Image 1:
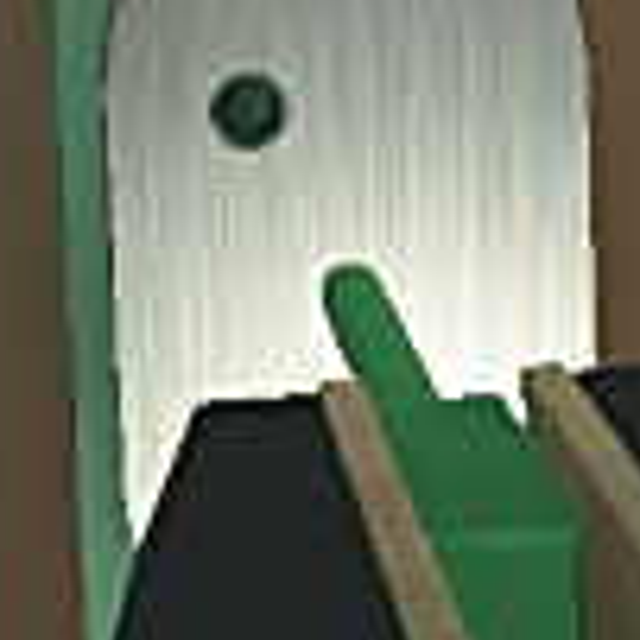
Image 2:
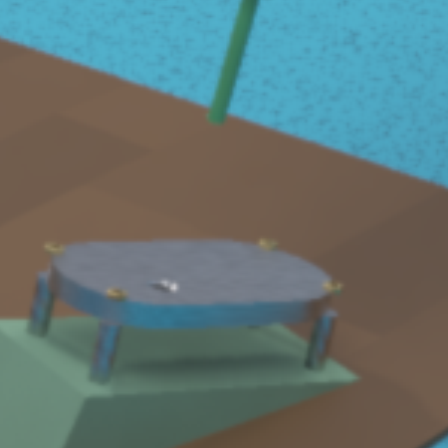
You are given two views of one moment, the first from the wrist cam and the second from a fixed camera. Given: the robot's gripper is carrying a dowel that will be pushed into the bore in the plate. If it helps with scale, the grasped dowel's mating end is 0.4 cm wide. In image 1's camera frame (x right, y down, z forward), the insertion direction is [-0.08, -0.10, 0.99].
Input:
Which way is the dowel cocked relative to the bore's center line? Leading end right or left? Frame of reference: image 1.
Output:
right
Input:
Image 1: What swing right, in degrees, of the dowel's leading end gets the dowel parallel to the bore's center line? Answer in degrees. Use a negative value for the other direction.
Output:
-4
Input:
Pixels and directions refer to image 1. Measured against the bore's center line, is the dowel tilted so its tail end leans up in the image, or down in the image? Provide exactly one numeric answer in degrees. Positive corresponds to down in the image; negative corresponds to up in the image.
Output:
+1
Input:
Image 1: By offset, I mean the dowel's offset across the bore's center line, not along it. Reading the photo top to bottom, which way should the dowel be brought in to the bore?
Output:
Toward the top
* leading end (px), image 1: x=350, y=292
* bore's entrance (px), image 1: x=249, y=112
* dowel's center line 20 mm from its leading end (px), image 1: x=397, y=392
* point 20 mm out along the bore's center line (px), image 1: x=292, y=160
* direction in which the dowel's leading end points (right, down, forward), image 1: [-0.01, -0.11, 0.99]
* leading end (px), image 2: x=215, y=121
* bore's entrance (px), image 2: x=162, y=285
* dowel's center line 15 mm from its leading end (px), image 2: x=233, y=59
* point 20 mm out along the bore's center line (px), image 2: x=180, y=201
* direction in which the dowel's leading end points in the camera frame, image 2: [-0.29, 0.93, 0.22]
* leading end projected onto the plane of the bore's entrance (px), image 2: x=179, y=284
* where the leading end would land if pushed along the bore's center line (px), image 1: x=255, y=170
